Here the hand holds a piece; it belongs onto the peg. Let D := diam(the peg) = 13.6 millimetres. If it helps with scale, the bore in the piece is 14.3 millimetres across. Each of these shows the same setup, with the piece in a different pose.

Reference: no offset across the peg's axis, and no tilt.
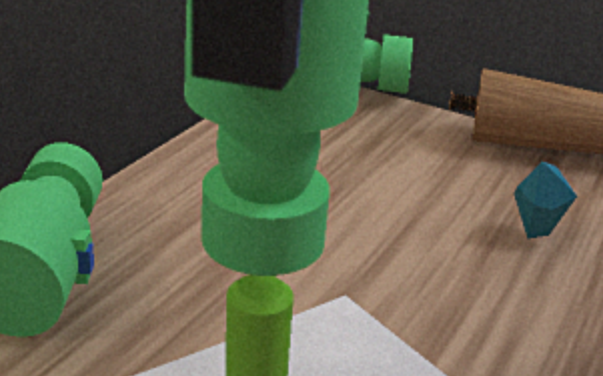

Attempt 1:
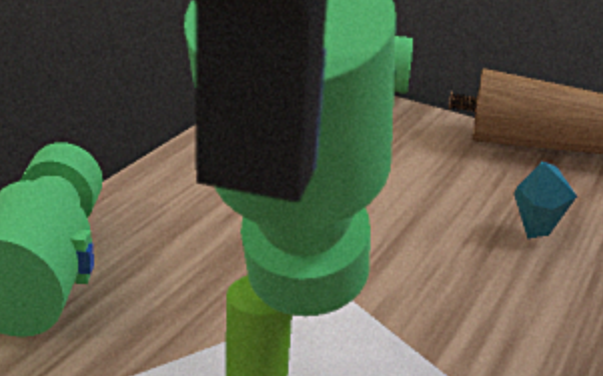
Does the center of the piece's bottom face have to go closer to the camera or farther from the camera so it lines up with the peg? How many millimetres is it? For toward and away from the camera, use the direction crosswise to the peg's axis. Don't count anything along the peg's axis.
1.6 mm farther
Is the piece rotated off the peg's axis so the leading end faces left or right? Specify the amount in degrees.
6° right
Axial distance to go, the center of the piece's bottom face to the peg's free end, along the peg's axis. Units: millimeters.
7.0 mm

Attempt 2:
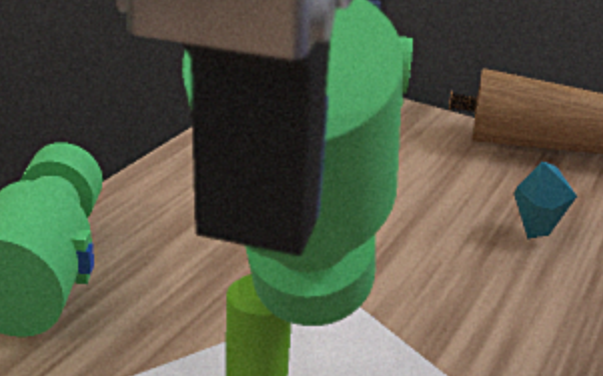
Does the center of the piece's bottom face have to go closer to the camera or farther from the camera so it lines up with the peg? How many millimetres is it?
2.2 mm farther
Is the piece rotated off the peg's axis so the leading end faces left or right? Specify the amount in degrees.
6° right
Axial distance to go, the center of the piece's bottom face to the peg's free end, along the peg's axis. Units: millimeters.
6.1 mm

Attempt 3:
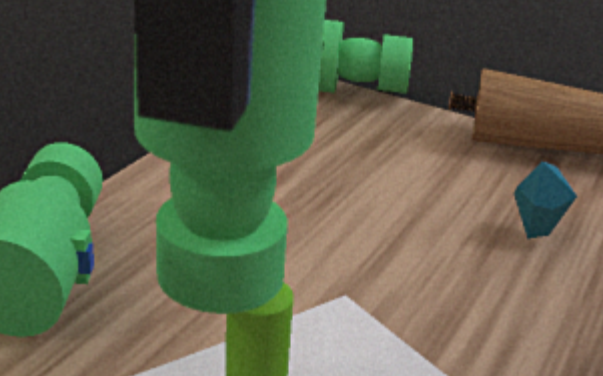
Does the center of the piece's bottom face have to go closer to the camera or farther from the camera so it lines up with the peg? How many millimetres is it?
8.0 mm farther
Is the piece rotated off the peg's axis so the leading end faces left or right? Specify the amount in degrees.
0°
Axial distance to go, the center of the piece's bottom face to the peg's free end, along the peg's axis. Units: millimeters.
7.9 mm

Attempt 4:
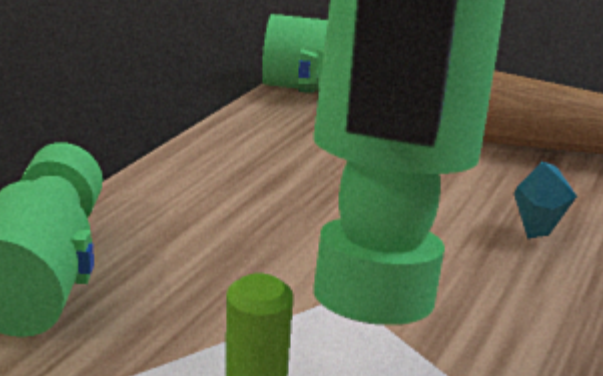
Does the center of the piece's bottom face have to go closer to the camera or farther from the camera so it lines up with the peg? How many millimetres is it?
3.7 mm farther
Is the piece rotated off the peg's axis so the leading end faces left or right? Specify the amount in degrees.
2° left
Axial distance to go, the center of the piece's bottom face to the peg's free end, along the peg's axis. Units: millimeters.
2.5 mm

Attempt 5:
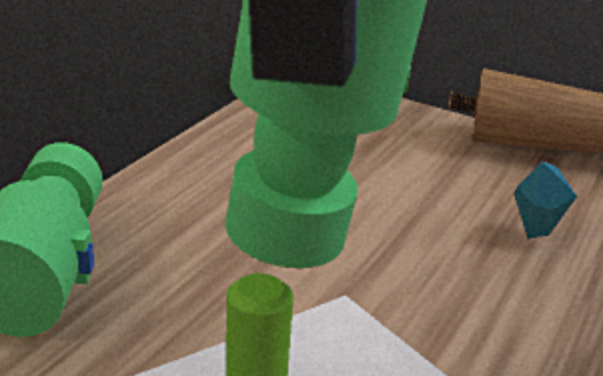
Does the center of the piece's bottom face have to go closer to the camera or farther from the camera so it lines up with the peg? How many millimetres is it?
2.9 mm closer
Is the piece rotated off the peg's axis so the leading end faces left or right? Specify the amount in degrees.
7° left
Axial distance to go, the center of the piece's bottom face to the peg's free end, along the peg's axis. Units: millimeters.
11.5 mm

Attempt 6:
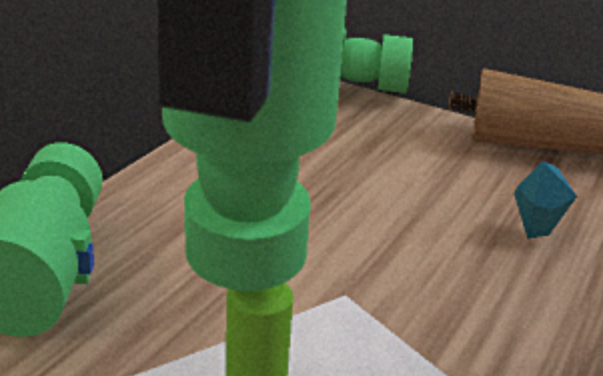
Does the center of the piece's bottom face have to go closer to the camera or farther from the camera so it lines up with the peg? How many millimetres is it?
0.8 mm closer
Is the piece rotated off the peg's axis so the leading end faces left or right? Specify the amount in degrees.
1° right
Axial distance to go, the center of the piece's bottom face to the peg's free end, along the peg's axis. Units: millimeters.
7.7 mm

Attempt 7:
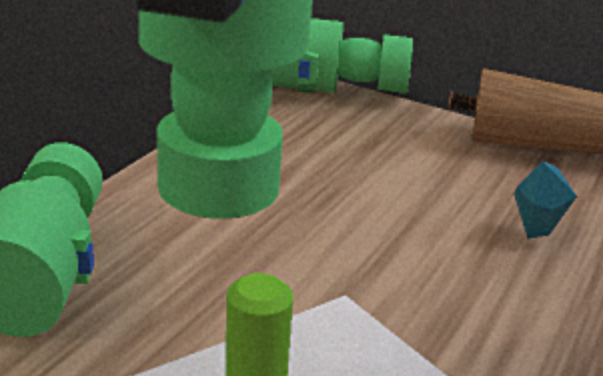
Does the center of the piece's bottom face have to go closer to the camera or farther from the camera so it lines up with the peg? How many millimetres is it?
6.6 mm closer
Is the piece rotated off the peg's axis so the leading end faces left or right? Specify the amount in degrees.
0°
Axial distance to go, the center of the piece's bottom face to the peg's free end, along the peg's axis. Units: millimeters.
18.8 mm
